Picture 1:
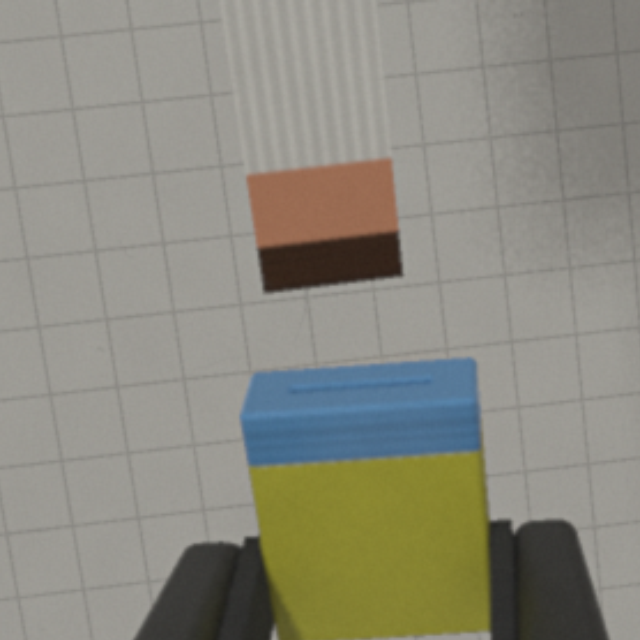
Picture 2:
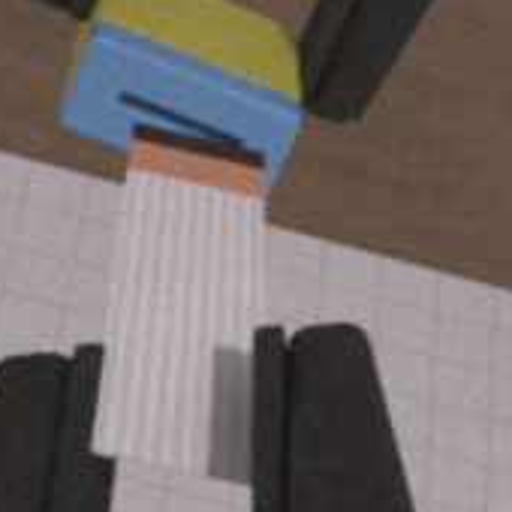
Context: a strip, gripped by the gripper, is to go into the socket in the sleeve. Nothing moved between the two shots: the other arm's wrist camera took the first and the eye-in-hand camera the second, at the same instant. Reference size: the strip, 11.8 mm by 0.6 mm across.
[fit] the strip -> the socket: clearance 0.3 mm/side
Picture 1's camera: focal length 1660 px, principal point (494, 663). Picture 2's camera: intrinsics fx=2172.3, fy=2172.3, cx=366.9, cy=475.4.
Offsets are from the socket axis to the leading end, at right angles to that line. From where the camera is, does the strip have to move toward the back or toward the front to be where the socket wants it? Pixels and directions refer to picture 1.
back
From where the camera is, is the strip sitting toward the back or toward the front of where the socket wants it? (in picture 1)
front
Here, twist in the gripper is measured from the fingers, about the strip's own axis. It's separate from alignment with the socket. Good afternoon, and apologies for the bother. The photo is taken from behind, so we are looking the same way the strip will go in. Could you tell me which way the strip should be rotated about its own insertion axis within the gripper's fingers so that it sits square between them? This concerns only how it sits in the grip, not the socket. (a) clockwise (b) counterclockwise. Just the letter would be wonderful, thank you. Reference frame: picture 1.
b
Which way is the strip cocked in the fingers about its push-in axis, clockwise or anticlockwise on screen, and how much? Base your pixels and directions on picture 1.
clockwise, 21°
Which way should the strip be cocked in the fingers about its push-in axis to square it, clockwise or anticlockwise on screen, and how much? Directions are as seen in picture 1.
anticlockwise, 21°
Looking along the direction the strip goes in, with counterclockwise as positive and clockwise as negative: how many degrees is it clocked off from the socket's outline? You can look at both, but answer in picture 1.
9°
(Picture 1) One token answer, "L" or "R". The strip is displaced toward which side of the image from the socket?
L
